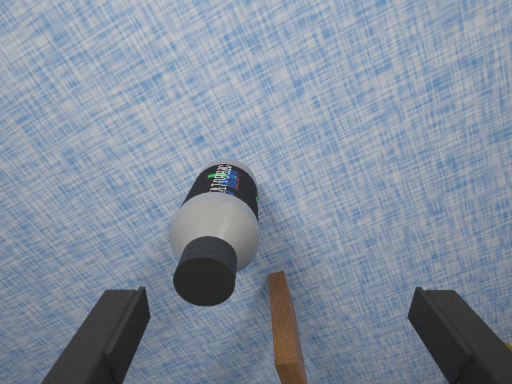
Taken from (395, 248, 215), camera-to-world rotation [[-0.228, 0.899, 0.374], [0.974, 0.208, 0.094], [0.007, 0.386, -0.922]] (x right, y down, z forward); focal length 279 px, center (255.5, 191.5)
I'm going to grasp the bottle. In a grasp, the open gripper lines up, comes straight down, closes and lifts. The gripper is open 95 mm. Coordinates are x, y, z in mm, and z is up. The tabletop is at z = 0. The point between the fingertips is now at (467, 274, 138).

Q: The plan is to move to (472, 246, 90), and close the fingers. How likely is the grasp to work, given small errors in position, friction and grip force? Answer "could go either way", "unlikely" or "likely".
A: could go either way

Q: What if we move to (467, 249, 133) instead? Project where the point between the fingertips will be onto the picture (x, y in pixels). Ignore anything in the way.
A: (212, 281)

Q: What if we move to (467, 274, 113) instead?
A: (275, 260)

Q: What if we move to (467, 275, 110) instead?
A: (275, 256)

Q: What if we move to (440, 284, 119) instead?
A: (317, 219)
